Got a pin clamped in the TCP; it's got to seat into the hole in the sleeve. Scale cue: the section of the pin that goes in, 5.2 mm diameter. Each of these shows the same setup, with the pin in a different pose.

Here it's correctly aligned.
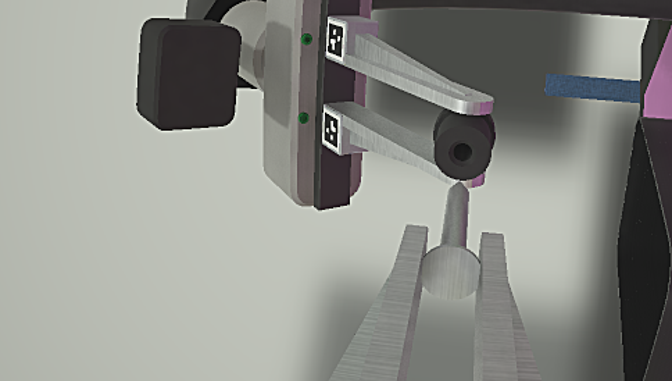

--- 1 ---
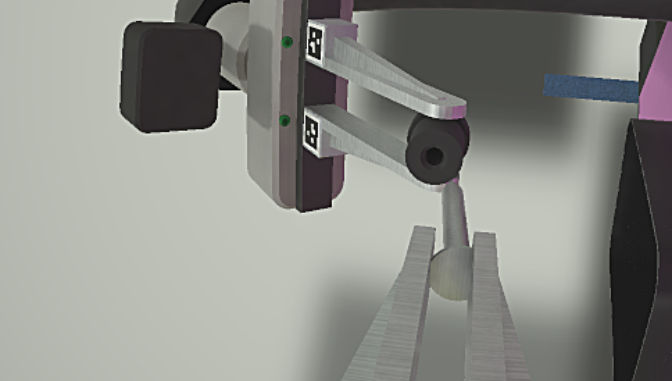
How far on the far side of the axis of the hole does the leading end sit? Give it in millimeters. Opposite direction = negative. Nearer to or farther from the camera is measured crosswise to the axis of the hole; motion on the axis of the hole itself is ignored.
-2.4

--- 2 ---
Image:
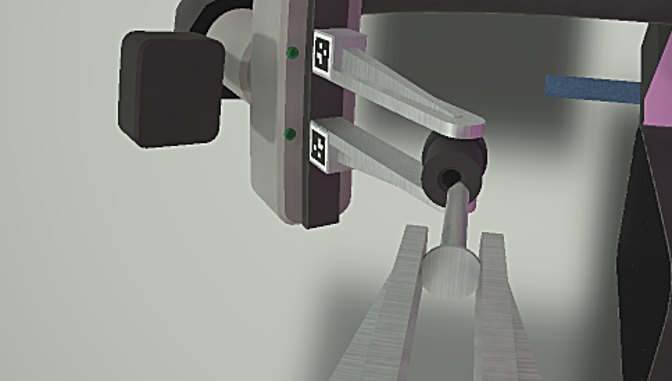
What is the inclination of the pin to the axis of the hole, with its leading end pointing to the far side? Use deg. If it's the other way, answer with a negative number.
0
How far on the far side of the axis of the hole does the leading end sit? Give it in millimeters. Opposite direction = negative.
-4.1

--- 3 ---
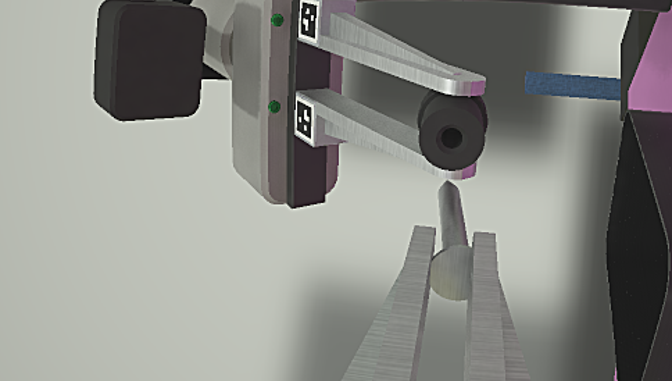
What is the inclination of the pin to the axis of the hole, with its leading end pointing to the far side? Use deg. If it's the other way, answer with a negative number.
-1
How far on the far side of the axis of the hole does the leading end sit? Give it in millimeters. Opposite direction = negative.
10.0

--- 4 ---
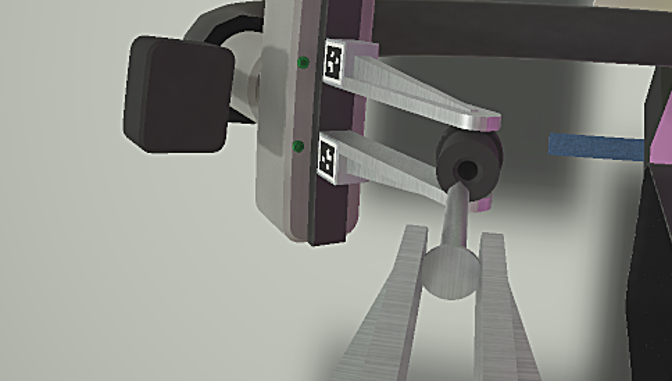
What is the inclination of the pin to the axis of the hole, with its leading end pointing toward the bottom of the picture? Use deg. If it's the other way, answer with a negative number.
-6
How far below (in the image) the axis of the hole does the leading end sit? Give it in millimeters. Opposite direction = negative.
1.1
